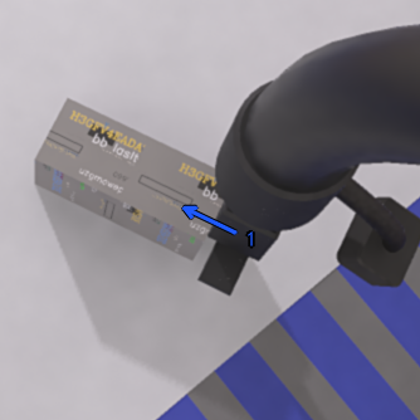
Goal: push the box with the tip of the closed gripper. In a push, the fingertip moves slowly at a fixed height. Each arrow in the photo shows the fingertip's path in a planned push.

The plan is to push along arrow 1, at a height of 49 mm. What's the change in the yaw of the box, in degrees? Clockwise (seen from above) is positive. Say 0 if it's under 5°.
0
